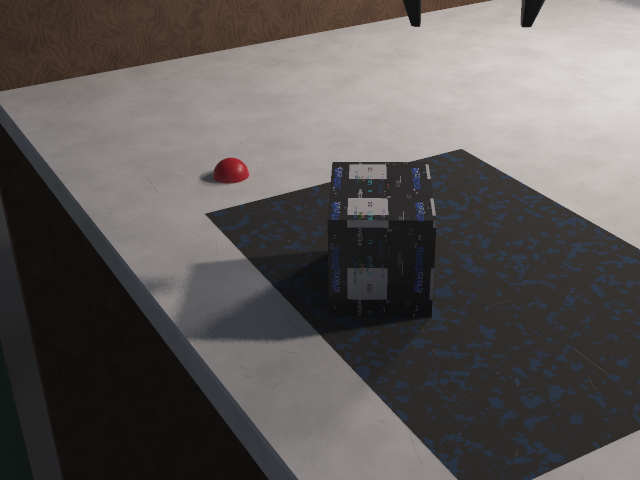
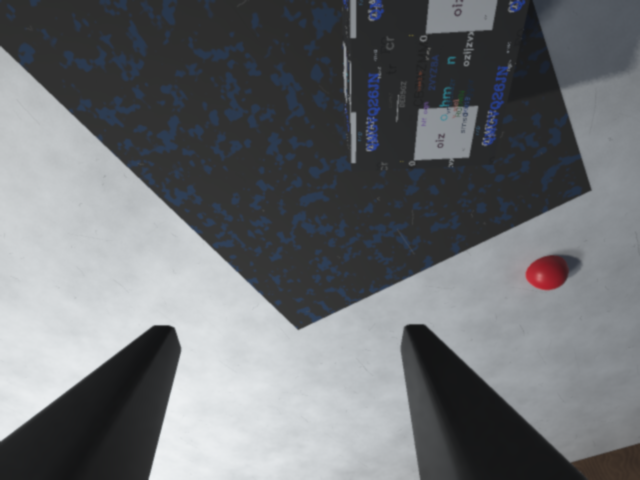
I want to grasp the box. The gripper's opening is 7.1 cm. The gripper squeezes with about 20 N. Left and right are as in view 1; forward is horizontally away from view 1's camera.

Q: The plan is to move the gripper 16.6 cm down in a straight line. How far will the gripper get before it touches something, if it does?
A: About 11.2 cm
